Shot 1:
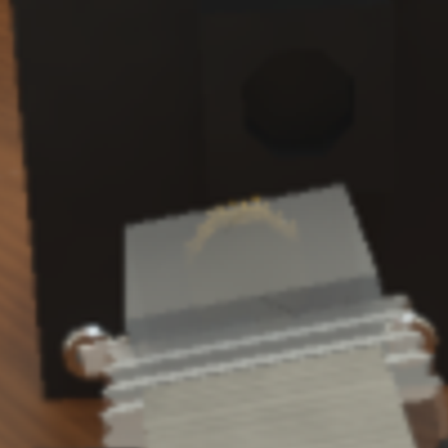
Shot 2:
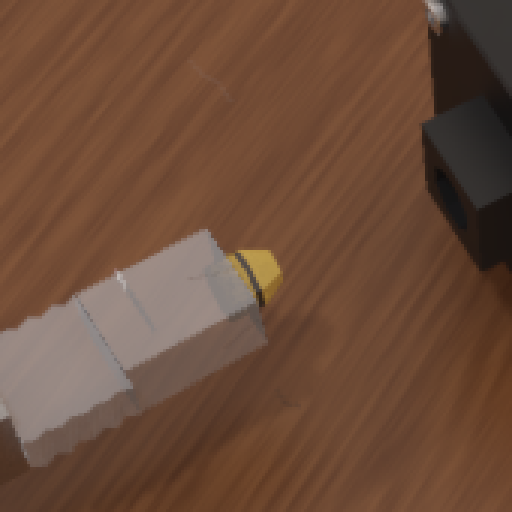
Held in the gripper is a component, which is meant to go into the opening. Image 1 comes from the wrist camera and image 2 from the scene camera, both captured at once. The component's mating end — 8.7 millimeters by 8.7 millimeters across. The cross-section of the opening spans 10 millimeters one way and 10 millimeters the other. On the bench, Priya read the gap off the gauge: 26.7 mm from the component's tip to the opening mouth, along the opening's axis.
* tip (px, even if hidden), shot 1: (241, 242)
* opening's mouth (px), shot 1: (298, 104)
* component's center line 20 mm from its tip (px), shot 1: (256, 329)
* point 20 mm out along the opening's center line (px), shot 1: (307, 163)
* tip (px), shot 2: (274, 265)
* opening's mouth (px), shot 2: (450, 198)
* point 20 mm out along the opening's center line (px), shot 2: (330, 257)
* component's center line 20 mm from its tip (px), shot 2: (152, 329)
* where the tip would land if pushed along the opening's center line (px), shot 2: (434, 188)
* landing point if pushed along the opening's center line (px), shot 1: (239, 153)
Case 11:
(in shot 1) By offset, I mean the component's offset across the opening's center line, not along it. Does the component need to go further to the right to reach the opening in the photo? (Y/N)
Y
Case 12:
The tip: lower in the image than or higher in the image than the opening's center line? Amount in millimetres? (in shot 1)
lower, 4.7 mm
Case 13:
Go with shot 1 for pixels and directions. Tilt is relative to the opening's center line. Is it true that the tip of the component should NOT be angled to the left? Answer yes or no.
yes
